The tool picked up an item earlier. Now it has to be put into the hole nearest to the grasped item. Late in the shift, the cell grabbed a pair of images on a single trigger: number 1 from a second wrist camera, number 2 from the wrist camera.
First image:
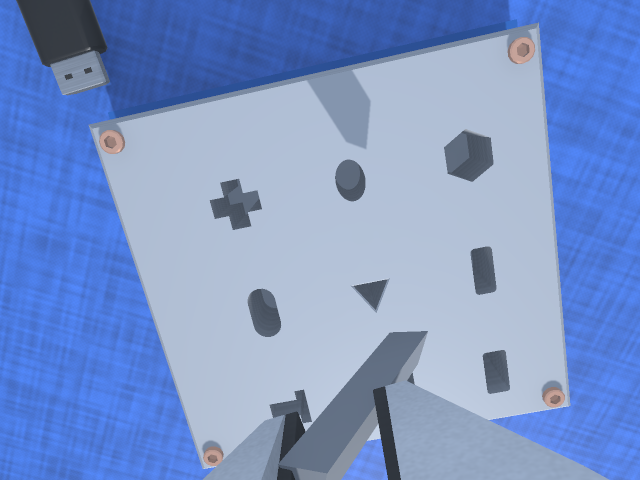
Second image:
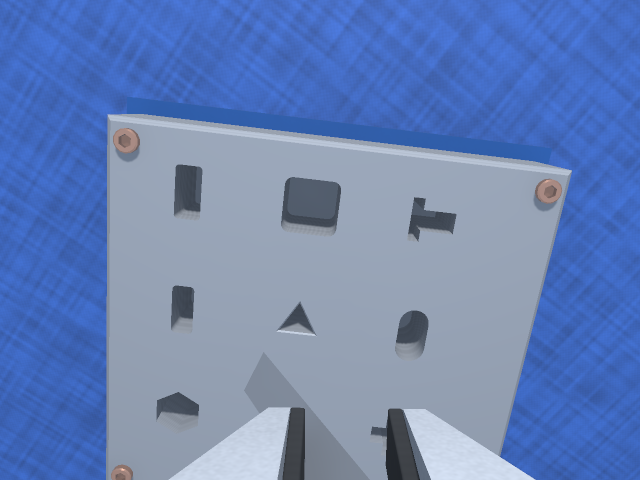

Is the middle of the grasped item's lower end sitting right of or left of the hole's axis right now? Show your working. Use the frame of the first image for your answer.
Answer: Tip at (411,342), hole at (372,292)
Gap along the axis ≈ 28.9 mm
Pushed straight in, it lands at (392,292)
Its miss has a component of 19.2 px right
Scale that way ≈ 3.63 px/mm
Offset = 19.2 / 3.63 = 5.3 mm
=> right
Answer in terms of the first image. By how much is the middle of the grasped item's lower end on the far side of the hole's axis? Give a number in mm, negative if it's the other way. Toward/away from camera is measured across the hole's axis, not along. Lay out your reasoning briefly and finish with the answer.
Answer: The first image: tip at (411,342), hole at (372,292)
The second image: tip at (263,373), hole at (297,323)
Let g be the gap along the axis, d the offset away from the first image's camera, and s the offset to the right in the first image
s ≈ 5.3 mm
In the first image it looks 12.4 mm out along the axis: 0.38 g + 0.92 d - 0.05 s = 12.4
In the second image it looks 11.1 mm out along the axis: 0.42 g - 0.9 d + 0.12 s = 11.1
Solving: g = 28.9 mm, d = 1.8 mm
=> 1.8
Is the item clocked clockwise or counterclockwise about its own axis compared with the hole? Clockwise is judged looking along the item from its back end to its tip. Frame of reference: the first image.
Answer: counterclockwise
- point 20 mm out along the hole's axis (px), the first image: (380,323)
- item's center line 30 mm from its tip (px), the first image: (345,432)
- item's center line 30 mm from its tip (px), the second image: (341,473)
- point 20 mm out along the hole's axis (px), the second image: (292,360)
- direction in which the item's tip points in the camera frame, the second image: [-0.50, -0.30, 0.81]
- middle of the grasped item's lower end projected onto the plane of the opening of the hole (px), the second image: (277,316)
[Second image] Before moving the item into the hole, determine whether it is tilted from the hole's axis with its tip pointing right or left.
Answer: left
